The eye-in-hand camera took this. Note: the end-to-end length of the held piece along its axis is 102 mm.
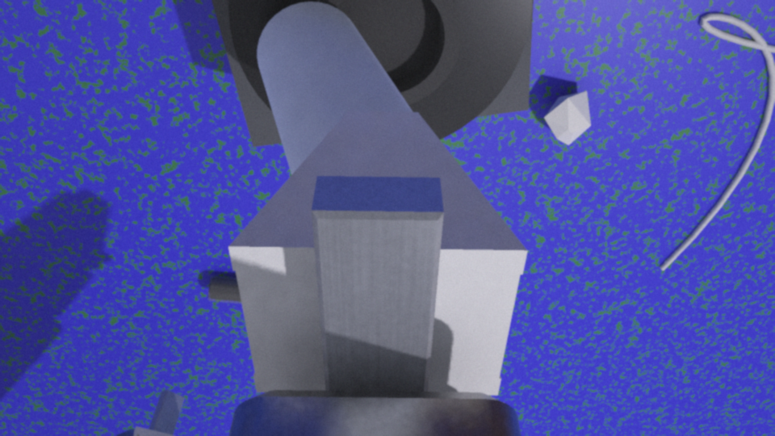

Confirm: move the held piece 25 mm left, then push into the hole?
No. That move goes the wrong way. Tilt the held piece's back end 11° left, pivoting on its leading end. Move the held piece 25 mm right. Then push it straight in.
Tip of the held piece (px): (310, 54)
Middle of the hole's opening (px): (386, 41)
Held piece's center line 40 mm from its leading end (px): (337, 110)
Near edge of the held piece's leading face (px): (303, 2)
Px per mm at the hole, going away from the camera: 2.9
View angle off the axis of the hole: 23°
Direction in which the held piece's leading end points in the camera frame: [-0.29, -0.59, 0.76]
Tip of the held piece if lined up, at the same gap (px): (387, 47)
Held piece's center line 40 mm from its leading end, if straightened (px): (308, 114)
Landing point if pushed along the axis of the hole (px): (310, 48)
